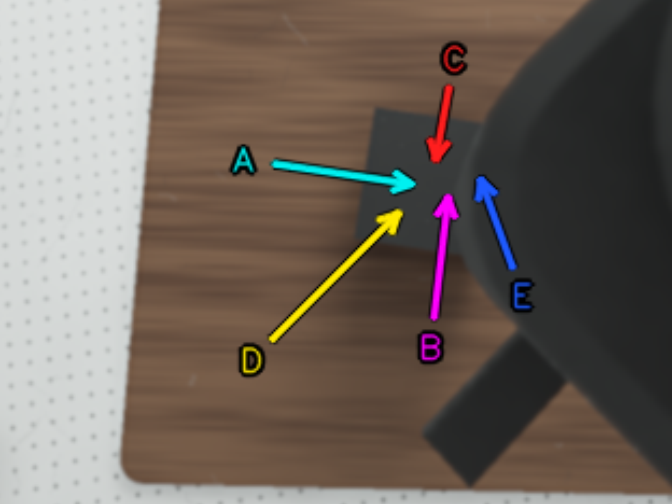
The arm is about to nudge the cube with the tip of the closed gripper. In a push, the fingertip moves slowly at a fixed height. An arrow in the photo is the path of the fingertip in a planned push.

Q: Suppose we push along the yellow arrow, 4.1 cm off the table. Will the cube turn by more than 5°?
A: Yes
